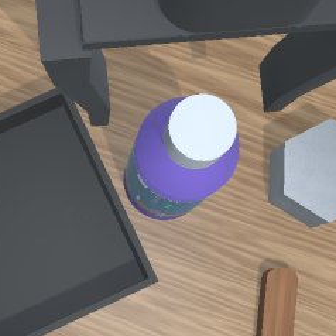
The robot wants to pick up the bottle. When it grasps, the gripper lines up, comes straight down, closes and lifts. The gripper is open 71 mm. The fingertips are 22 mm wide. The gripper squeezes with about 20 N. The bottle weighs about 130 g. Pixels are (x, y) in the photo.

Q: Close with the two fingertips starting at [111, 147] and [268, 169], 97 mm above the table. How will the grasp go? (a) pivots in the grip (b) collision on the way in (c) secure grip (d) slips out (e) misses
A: c
